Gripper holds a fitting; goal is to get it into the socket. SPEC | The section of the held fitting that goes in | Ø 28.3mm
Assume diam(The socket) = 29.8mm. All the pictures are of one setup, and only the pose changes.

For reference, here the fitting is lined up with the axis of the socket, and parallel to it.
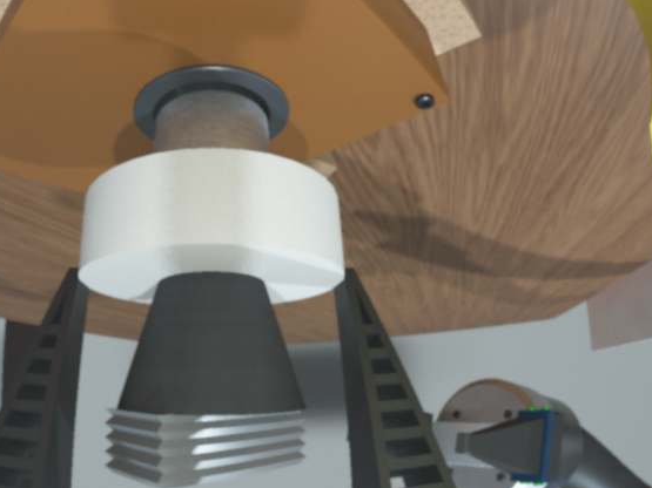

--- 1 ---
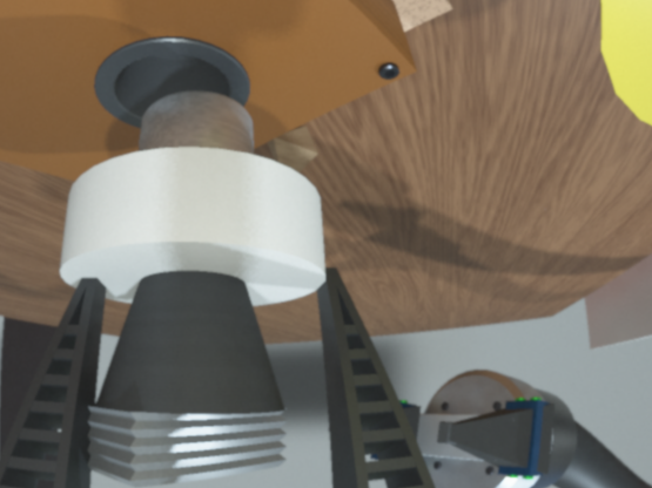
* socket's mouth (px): [171, 93]

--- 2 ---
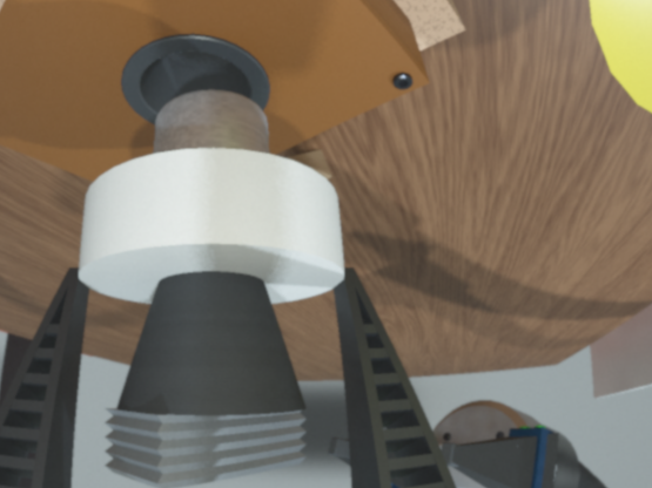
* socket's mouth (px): [194, 92]

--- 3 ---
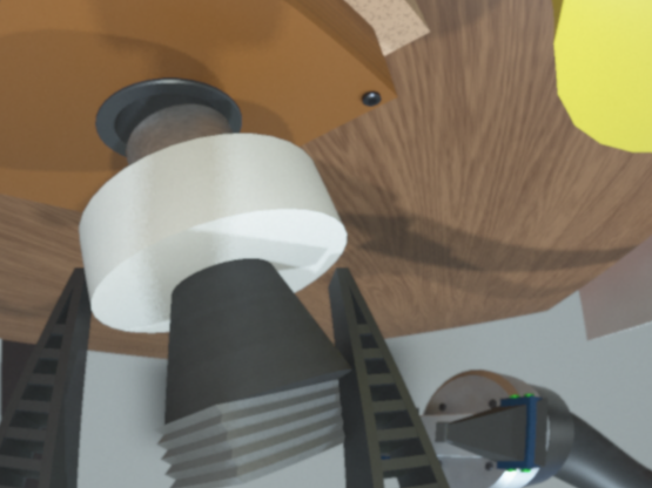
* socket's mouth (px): [168, 128]

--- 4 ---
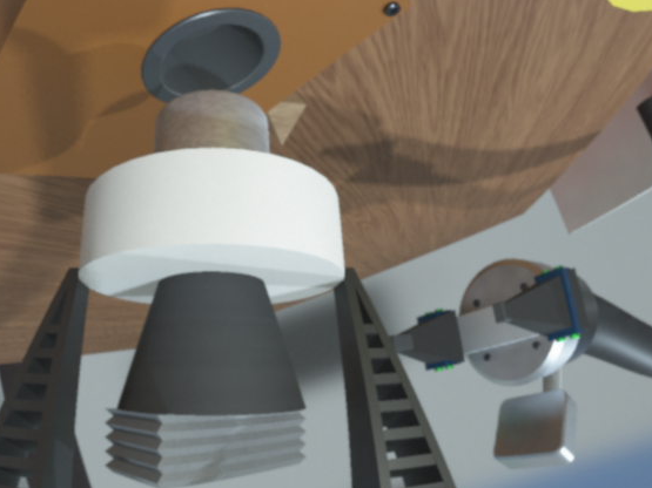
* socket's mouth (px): [213, 63]

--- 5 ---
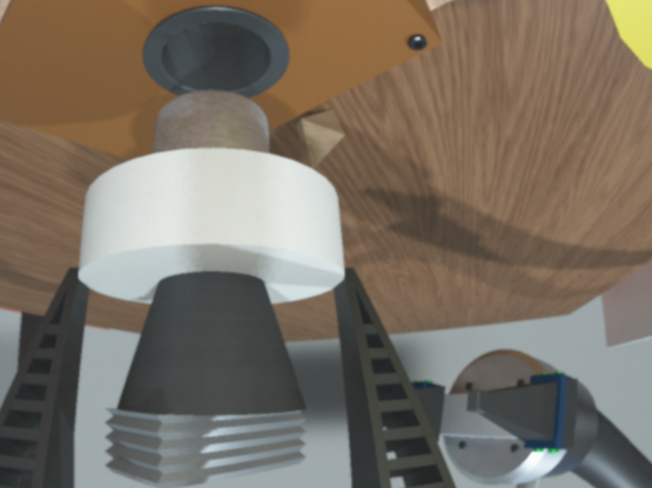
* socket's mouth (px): [216, 61]

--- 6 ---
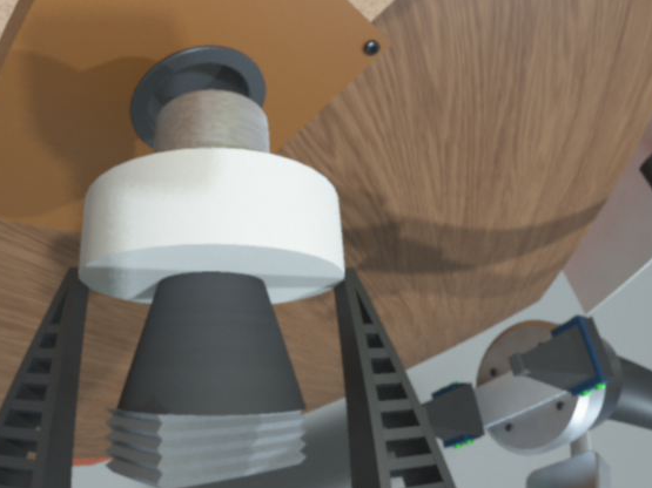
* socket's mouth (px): [200, 106]

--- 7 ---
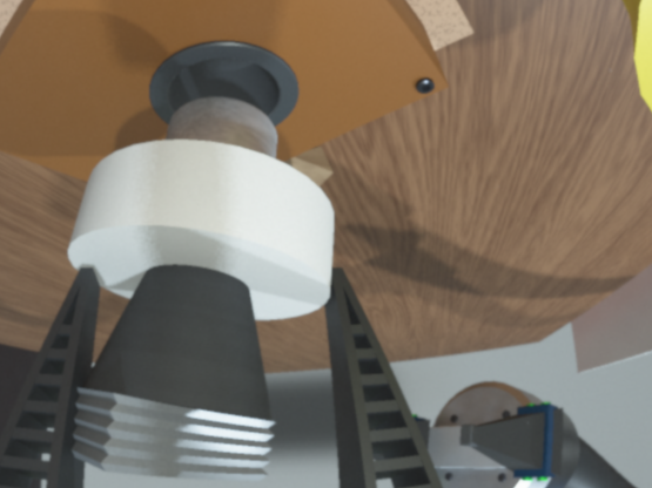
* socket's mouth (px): [224, 98]
